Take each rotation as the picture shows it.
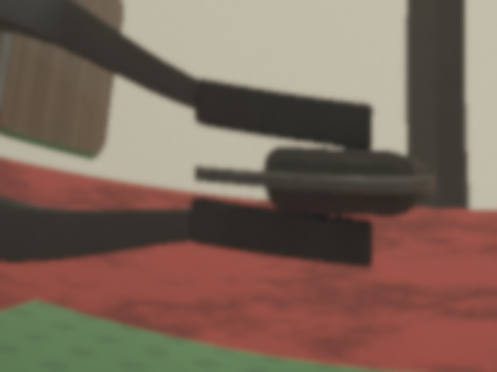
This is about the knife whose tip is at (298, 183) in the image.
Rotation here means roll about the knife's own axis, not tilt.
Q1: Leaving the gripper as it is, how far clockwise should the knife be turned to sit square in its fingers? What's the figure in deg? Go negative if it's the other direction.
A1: +4
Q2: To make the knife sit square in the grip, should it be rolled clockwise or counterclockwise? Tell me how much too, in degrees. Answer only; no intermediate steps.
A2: Clockwise, 4°
